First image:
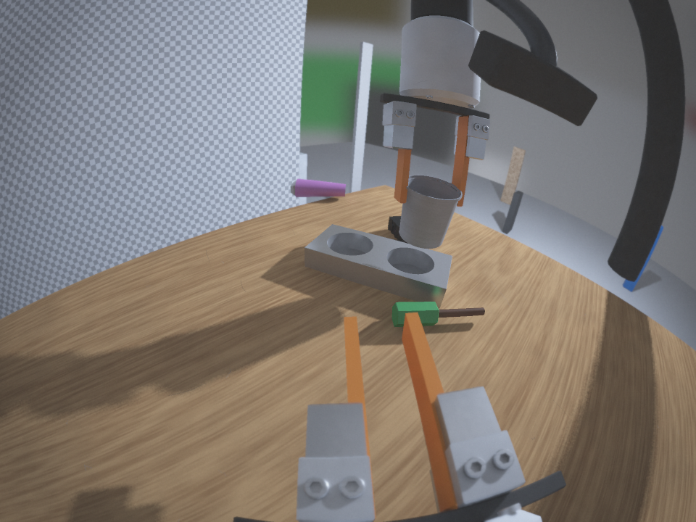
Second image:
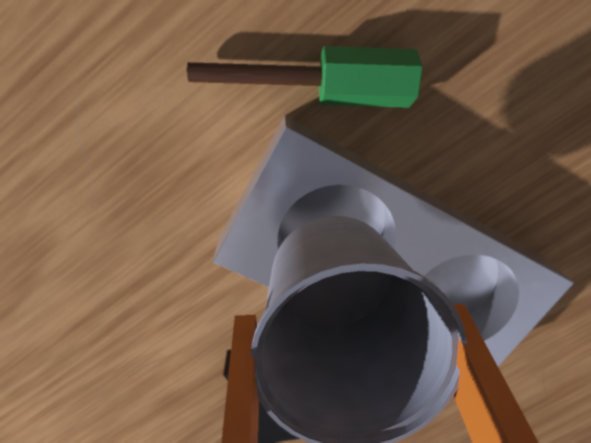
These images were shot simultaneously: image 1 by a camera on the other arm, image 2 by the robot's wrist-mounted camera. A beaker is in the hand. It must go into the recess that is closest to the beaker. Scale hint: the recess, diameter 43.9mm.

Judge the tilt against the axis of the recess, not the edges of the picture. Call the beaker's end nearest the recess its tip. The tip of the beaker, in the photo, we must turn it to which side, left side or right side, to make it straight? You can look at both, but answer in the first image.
right
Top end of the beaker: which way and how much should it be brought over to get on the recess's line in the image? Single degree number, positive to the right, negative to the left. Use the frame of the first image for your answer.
-2°
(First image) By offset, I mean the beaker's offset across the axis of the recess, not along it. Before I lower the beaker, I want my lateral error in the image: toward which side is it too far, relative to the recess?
The right.
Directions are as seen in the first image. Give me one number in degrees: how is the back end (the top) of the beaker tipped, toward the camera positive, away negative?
+5°
